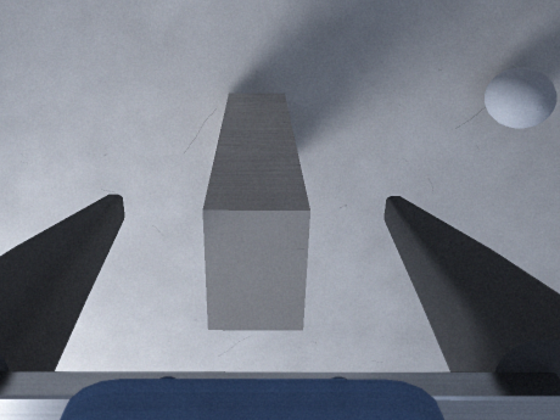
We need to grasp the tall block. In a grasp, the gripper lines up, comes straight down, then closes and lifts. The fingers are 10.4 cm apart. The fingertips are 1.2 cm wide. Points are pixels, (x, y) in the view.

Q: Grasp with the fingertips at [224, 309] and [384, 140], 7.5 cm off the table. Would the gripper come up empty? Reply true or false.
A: true
